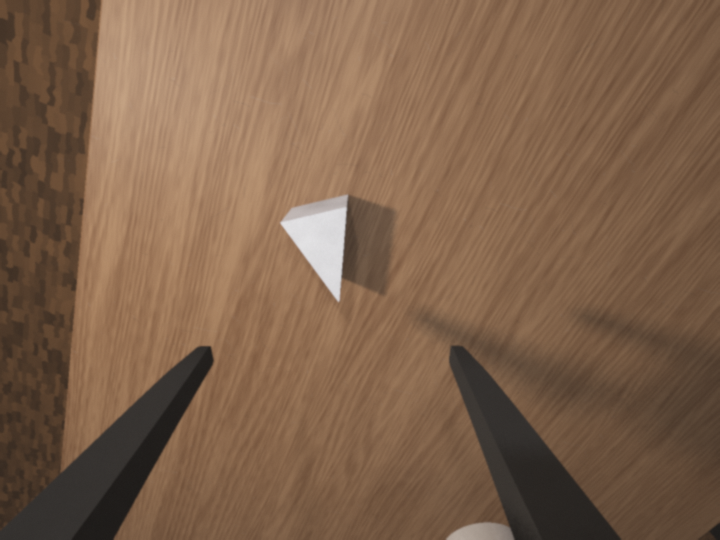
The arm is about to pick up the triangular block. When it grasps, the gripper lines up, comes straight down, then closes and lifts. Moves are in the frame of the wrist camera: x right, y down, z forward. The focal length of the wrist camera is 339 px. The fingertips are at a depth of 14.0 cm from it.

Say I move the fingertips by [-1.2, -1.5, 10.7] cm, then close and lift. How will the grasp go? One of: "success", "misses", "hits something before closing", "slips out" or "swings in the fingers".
misses
